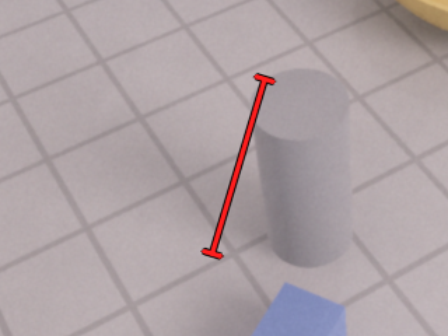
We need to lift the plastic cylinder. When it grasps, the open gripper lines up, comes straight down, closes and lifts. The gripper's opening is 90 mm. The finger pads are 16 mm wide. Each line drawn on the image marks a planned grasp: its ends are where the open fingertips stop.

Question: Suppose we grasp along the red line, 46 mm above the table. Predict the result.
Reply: It slips out as the fingers close.
